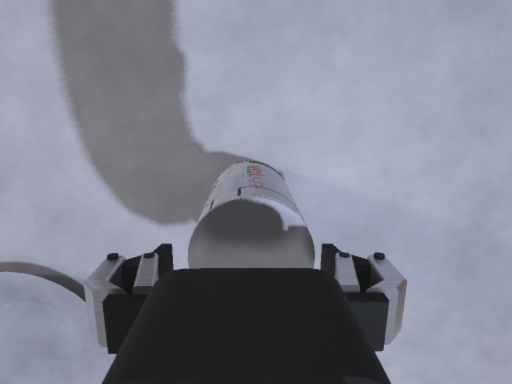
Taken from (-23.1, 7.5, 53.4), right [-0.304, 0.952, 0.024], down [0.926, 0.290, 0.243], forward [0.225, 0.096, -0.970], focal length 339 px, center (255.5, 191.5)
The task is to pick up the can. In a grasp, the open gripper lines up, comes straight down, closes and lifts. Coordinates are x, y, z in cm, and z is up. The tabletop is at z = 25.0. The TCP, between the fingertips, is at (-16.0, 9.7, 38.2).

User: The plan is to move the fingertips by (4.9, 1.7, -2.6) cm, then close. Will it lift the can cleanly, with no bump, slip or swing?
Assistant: No.
